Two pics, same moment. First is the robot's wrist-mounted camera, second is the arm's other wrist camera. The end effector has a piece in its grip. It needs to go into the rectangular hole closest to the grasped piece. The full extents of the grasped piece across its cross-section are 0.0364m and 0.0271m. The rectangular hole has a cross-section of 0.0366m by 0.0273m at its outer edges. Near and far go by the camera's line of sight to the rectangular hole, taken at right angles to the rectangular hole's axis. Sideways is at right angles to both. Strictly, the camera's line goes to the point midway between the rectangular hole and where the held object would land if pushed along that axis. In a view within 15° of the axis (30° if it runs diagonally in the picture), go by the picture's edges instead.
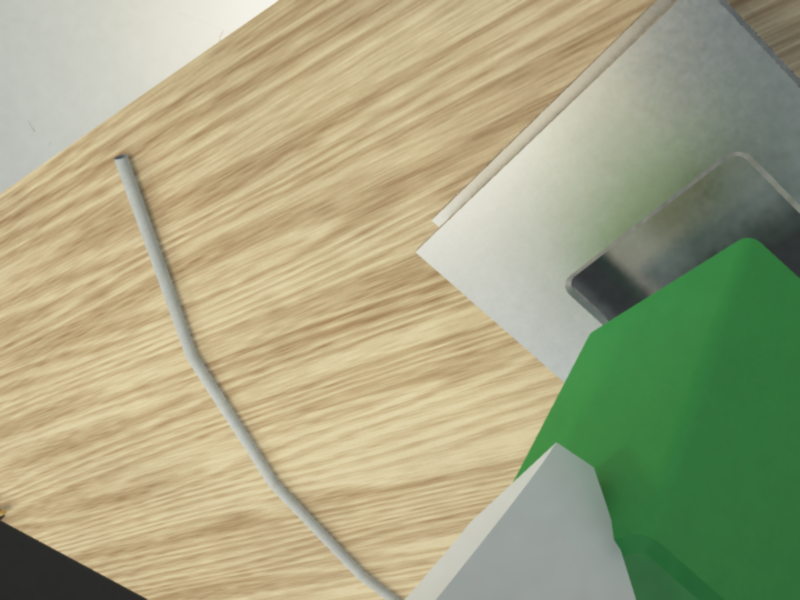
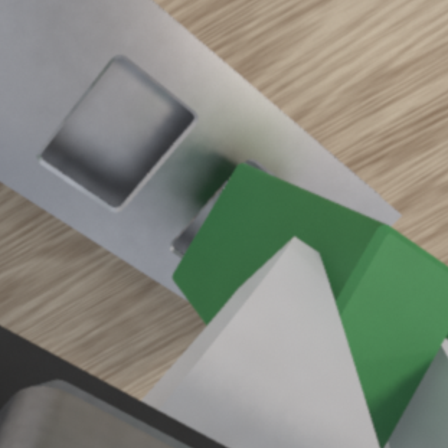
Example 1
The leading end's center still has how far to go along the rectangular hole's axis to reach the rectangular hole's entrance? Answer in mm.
13.0 mm
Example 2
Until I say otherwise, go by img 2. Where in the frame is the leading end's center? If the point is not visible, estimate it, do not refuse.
(241, 239)
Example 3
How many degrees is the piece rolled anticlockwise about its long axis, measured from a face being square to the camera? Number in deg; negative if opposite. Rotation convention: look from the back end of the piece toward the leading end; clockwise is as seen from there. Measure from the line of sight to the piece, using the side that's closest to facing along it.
7
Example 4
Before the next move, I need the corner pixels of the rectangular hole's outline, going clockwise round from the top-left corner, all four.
(250, 159), (314, 210), (235, 291), (170, 247)
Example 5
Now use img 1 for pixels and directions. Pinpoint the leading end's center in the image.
(720, 341)
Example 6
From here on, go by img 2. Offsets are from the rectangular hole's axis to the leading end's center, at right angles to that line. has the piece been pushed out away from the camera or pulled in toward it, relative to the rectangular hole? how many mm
pulled in toward the camera, 5.3 mm
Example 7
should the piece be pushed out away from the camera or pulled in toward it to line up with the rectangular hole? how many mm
pushed out away from the camera, 5.3 mm
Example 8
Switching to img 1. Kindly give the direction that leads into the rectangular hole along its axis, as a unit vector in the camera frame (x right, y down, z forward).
[0.26, -0.53, 0.81]
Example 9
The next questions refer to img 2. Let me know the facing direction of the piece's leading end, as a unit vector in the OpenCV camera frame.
[-0.35, -0.16, 0.92]
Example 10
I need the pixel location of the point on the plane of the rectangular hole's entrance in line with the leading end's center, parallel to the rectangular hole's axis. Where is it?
(232, 216)
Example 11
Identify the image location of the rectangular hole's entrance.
(242, 229)
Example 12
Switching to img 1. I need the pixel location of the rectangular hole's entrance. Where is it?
(698, 275)
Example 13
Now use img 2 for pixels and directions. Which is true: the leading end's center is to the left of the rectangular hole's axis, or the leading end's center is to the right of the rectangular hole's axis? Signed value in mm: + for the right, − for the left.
-1.5
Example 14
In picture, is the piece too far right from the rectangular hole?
No
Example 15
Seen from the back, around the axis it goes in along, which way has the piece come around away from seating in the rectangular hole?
Counterclockwise
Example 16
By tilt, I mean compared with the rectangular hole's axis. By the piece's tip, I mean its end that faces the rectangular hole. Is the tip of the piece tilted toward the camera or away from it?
away
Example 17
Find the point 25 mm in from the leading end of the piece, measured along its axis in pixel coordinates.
(290, 277)
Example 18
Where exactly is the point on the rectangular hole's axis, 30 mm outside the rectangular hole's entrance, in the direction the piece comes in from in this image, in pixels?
(267, 290)
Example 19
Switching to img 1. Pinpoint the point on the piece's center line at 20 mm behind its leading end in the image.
(689, 430)
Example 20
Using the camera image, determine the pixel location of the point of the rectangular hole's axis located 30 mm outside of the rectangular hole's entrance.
(713, 382)
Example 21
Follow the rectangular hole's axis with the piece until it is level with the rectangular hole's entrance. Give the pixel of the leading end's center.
(712, 299)
